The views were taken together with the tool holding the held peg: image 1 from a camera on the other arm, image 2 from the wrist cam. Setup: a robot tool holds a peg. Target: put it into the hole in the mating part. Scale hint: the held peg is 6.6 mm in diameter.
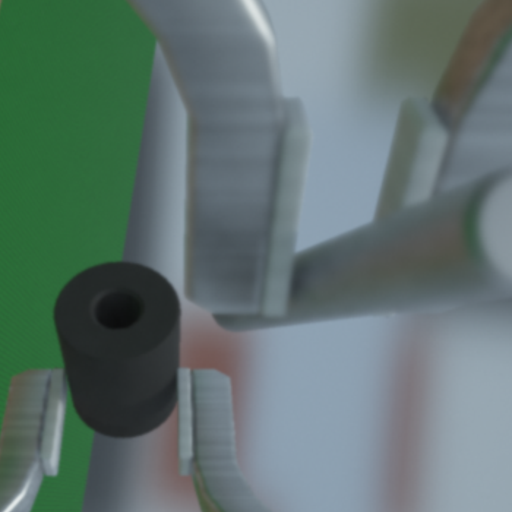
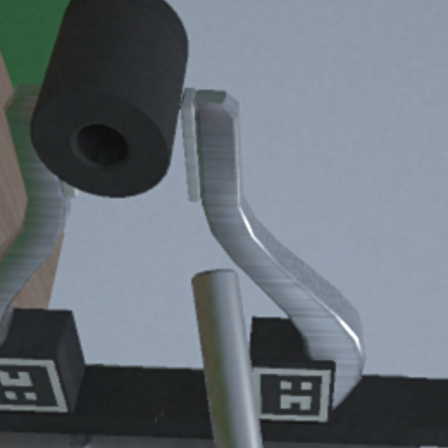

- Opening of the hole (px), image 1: (117, 308)
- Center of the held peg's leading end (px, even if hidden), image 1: (234, 306)
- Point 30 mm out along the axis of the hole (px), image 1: (101, 151)
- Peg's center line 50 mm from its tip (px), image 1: (477, 242)
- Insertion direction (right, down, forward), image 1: [0.00, 0.57, 0.82]
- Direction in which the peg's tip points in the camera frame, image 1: [-0.18, 0.04, 0.98]
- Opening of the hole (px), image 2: (101, 147)
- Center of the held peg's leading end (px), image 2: (213, 272)
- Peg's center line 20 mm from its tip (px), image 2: (234, 415)
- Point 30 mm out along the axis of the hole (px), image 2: (60, 320)
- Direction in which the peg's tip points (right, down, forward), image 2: [-0.14, -0.99, -0.01]
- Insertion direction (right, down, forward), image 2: [0.03, -0.85, 0.53]
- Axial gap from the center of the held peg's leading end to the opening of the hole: 13.3 mm
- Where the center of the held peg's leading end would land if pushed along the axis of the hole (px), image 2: (221, 204)
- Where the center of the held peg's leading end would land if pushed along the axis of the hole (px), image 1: (227, 362)

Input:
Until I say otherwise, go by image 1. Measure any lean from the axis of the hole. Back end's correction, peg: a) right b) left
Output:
b

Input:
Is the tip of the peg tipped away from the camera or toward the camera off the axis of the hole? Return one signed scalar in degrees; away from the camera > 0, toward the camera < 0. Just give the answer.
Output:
33

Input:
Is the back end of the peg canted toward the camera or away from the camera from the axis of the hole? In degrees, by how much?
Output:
Toward, 33°

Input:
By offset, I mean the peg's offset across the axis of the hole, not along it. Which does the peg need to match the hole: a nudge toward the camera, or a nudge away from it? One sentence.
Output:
It needs a nudge away from the camera.

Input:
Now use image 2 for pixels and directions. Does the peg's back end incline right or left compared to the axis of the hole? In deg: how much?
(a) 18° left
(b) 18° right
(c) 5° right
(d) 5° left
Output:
b

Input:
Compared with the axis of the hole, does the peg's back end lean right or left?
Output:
Right
